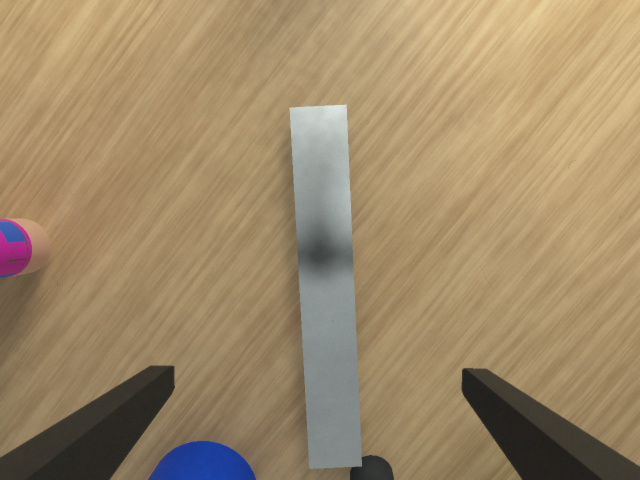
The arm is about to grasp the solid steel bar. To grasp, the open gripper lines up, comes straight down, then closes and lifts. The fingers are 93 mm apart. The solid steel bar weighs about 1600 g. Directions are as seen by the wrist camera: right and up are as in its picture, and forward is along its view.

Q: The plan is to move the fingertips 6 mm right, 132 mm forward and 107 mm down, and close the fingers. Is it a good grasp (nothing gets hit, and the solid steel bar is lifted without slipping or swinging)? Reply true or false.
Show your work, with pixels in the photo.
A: Open fingertips: [266, 438] and [388, 439]
Their height above the table: 9 mm
Way in: clear.
The fingers overlap it by 12 mm from their tips.
Width at the pads: 38 mm
Once gripped, the pads press on it head-on.
Weight: about 1600 g
Center of mass: [326, 290], 115 mm horizontally from the middle of where it's gripped
That's more twist than the pads can resist.
Answer: false
